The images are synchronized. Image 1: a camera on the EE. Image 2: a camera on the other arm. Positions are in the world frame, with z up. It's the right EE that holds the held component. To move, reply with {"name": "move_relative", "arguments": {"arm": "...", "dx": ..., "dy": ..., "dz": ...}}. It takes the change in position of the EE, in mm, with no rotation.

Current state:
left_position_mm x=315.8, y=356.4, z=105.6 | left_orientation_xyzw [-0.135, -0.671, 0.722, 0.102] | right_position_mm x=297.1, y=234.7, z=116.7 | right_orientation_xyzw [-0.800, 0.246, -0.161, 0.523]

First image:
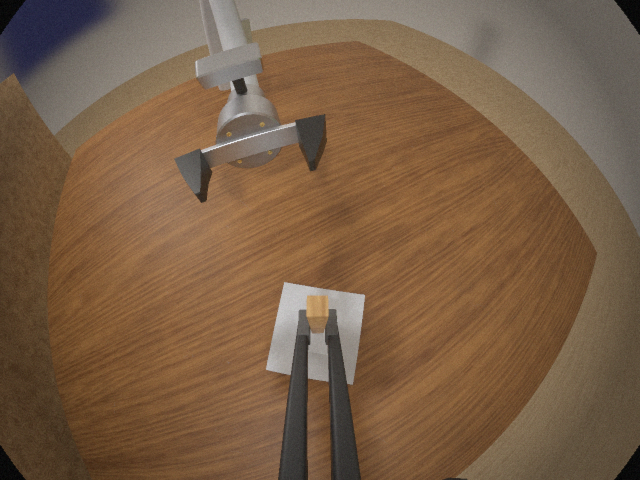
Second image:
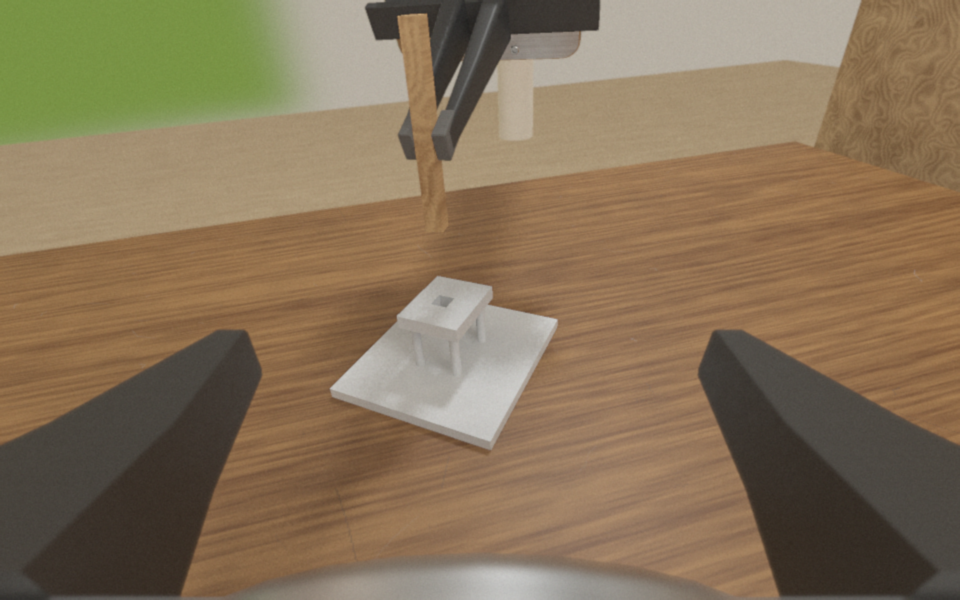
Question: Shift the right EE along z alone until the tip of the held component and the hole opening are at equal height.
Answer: {"name": "move_relative", "arguments": {"arm": "right", "dx": 0.0, "dy": 0.0, "dz": -39.6}}
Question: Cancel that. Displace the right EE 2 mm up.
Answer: {"name": "move_relative", "arguments": {"arm": "right", "dx": 0.0, "dy": 0.0, "dz": 2.0}}
